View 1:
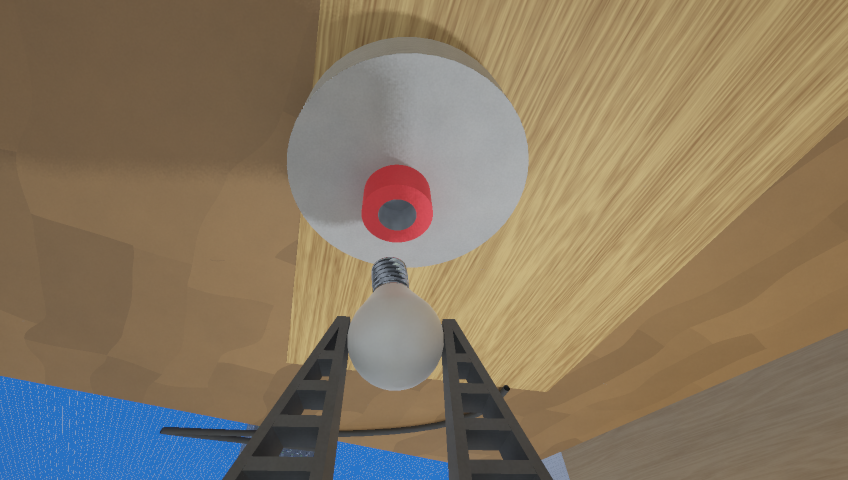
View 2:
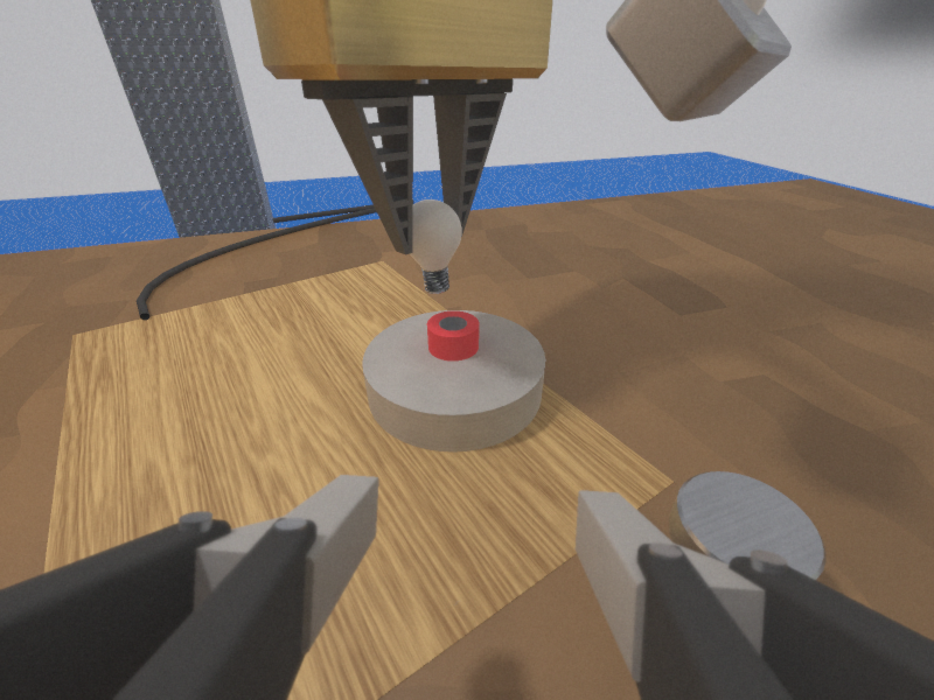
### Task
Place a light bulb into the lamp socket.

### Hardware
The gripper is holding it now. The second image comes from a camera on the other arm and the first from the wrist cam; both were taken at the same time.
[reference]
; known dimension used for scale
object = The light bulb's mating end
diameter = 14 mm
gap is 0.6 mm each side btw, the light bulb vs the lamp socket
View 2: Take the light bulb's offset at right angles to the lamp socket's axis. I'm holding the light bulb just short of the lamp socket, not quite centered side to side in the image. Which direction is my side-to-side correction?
Rightward.

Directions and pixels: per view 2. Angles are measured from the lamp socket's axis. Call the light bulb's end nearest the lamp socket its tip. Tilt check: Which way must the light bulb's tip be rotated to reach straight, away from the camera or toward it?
The tip must be rotated 3.3° toward the camera.

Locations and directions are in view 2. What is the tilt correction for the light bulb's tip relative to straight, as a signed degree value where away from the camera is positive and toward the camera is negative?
-3.3°

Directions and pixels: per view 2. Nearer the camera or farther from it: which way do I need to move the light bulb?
Nearer the camera.

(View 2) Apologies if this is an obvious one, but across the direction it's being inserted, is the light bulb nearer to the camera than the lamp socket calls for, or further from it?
further

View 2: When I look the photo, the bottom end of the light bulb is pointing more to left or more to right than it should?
right
